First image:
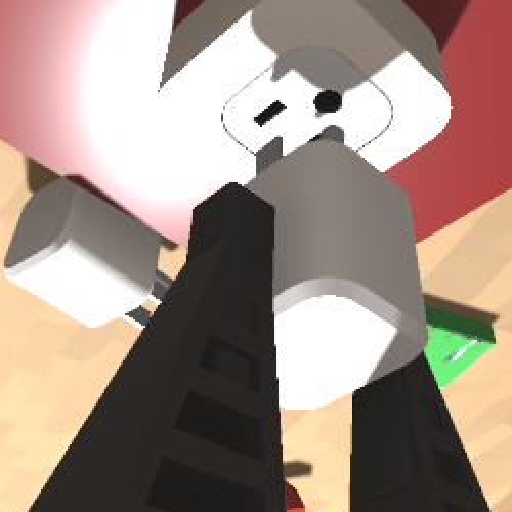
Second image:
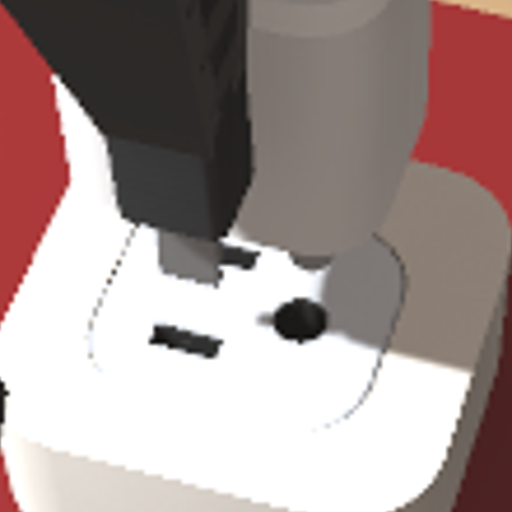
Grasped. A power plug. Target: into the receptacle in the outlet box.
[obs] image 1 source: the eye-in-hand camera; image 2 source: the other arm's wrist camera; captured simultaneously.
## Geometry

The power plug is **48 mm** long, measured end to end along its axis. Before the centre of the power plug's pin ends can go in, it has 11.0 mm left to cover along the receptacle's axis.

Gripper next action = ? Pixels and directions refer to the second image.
Move the power plug 1.3 mm to the left. Then slide it straight in.
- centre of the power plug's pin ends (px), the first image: x=310, y=147
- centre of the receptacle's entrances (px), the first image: x=307, y=117
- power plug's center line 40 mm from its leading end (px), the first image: x=313, y=314
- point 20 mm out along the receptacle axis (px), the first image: x=309, y=184
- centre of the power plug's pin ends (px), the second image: x=257, y=243
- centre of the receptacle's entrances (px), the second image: x=249, y=307
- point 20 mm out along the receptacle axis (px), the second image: x=242, y=188
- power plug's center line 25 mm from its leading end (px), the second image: x=247, y=77
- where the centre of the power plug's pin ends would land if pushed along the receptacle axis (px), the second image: x=261, y=306
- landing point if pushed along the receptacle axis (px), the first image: x=310, y=112
